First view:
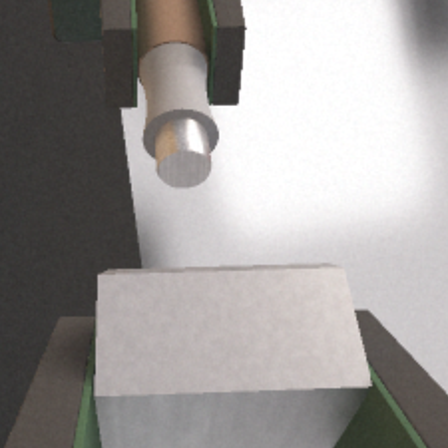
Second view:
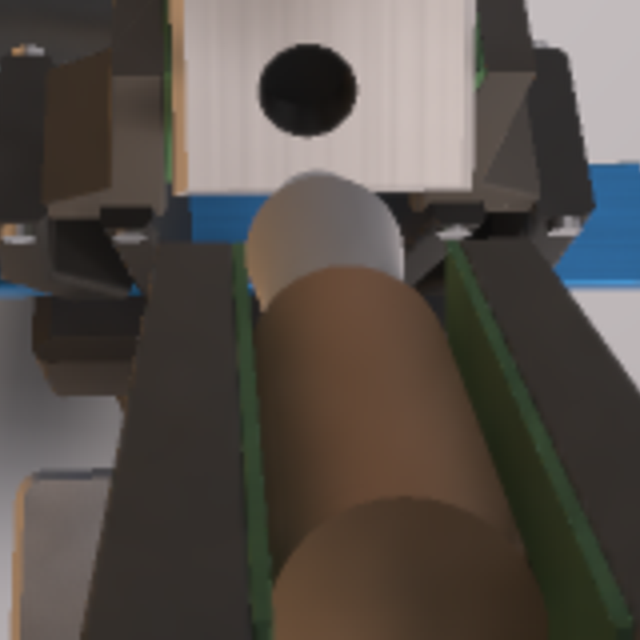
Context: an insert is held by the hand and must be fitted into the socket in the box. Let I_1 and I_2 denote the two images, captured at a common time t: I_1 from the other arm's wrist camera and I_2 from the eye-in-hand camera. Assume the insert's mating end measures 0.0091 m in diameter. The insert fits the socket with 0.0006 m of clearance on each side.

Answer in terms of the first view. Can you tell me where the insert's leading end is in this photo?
[184, 170]
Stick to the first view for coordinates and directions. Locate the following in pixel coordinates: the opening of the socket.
[201, 303]
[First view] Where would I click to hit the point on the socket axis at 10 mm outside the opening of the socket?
[196, 240]
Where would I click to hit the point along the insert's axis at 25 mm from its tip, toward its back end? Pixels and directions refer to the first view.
[173, 75]
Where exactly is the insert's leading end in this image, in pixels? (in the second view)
[317, 219]
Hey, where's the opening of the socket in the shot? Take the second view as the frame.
[307, 90]
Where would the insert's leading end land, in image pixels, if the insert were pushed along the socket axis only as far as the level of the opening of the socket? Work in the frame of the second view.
[297, 107]
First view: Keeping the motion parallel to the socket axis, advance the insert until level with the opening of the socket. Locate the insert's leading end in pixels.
[194, 297]
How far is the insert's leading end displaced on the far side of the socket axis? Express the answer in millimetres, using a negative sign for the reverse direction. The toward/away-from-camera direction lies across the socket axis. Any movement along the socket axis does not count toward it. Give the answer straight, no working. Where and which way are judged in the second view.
2
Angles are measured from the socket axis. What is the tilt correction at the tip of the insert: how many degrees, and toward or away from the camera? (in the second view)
9° toward the camera
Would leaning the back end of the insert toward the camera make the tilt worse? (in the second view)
Yes
